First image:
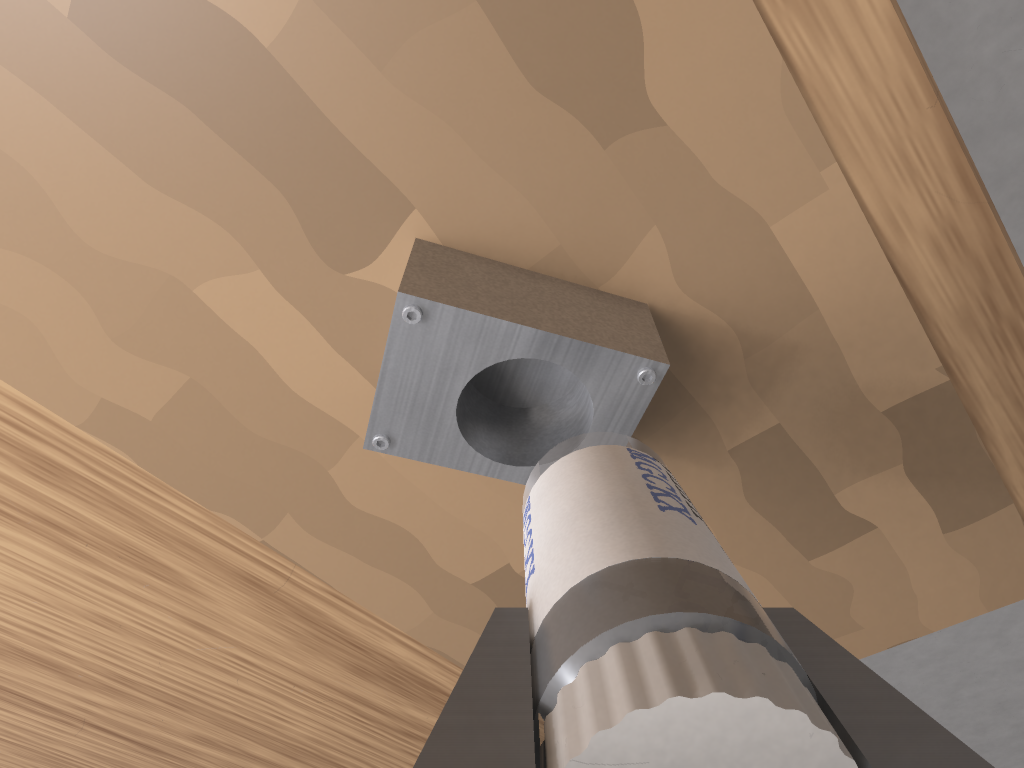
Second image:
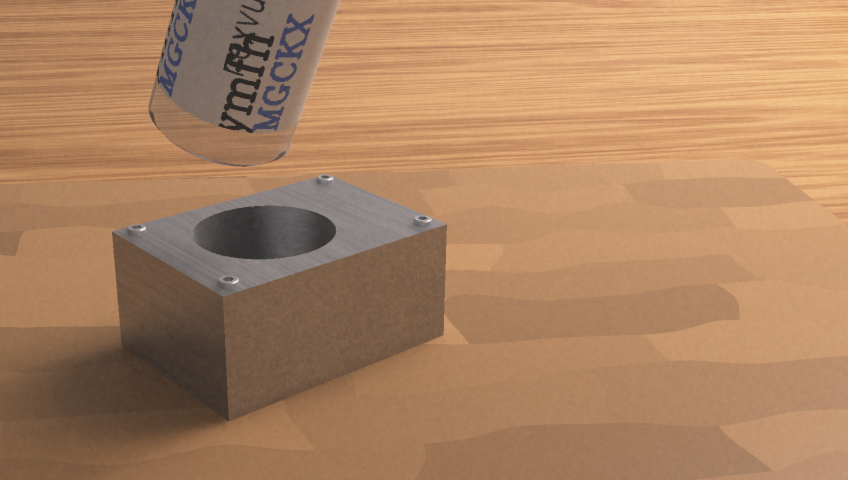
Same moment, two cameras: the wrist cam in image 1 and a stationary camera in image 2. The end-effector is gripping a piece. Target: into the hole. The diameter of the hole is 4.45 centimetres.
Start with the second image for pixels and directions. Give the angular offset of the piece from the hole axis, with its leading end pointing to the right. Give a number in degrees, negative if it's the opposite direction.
-17

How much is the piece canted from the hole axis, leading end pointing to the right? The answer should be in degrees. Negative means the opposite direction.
-17

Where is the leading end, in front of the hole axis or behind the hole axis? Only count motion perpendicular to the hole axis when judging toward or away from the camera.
in front

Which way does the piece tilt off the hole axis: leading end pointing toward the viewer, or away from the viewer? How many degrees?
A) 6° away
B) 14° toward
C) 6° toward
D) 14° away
D

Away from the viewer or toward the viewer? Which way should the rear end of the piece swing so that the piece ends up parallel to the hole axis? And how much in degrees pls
14° away

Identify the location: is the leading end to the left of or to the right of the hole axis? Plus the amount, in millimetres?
12.1 mm left

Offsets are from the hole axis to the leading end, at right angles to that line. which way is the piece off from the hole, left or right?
left
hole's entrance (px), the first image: (524, 415)
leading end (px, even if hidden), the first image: (598, 502)
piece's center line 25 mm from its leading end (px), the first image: (613, 546)
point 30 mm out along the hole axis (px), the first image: (526, 481)
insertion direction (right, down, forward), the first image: [0.00, -0.58, 0.82]
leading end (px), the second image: (219, 128)
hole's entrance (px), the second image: (264, 231)
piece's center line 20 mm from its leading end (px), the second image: (237, 68)
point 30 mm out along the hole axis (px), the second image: (261, 138)
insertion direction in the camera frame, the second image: [-0.02, 0.92, 0.38]
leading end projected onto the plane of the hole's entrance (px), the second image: (225, 251)
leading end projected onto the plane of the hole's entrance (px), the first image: (585, 414)
